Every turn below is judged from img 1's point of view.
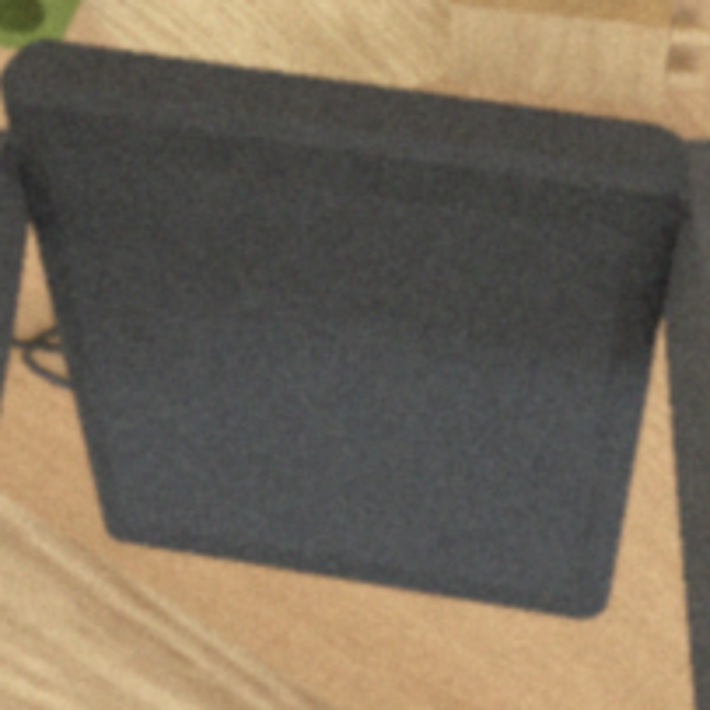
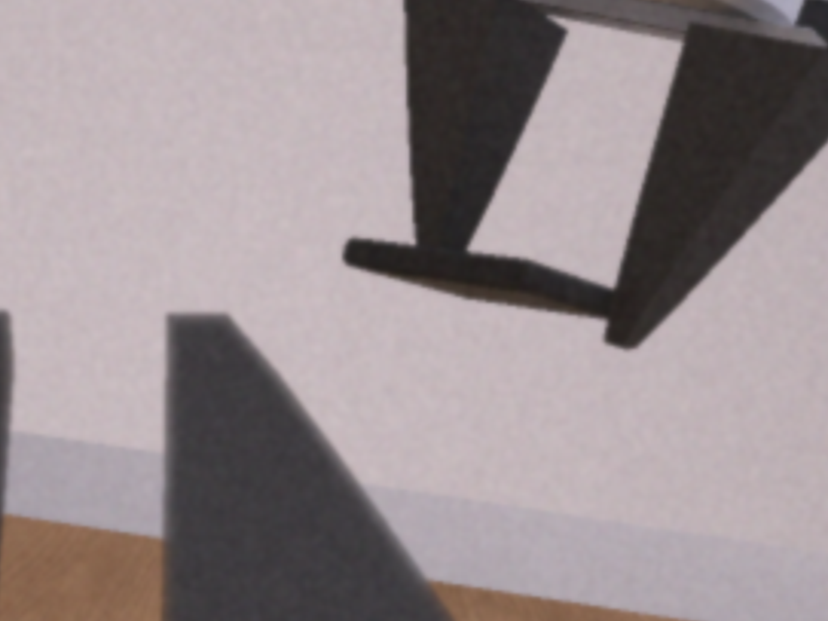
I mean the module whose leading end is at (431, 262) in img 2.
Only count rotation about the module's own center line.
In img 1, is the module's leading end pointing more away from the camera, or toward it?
Away
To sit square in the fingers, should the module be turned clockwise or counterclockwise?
Counterclockwise
